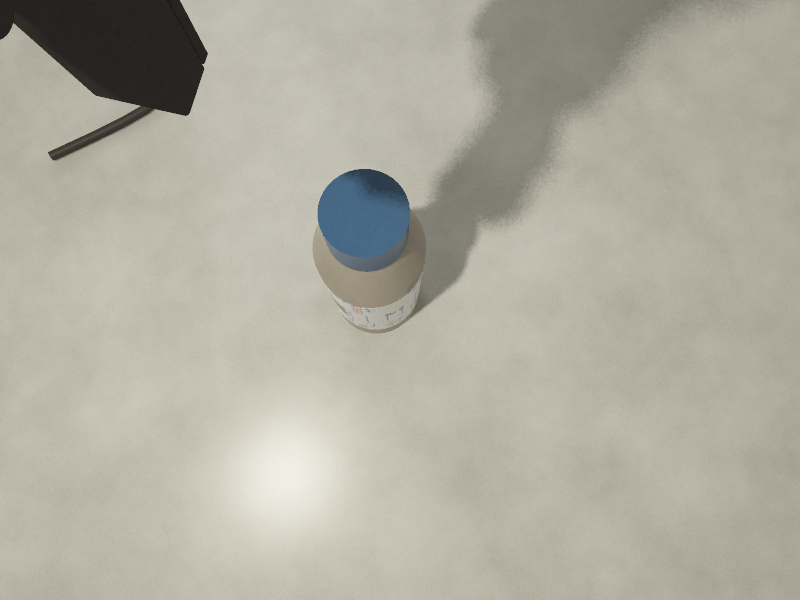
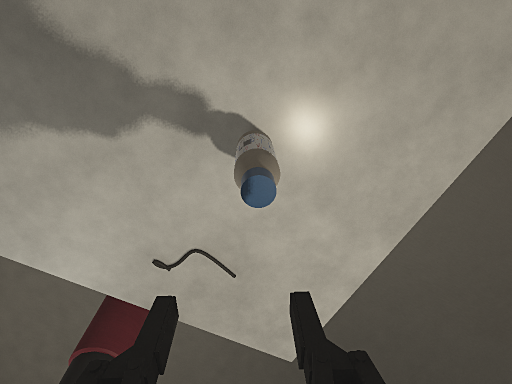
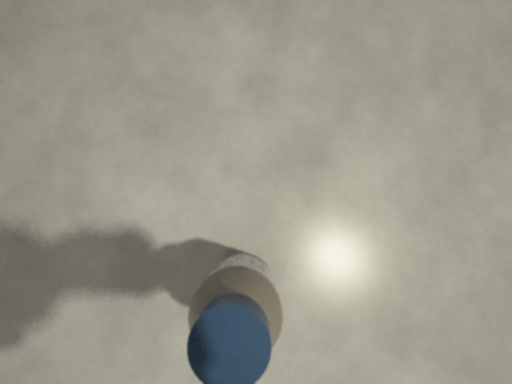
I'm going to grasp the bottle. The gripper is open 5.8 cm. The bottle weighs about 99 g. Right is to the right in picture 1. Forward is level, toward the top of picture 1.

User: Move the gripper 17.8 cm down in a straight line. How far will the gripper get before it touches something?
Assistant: About 12.6 cm
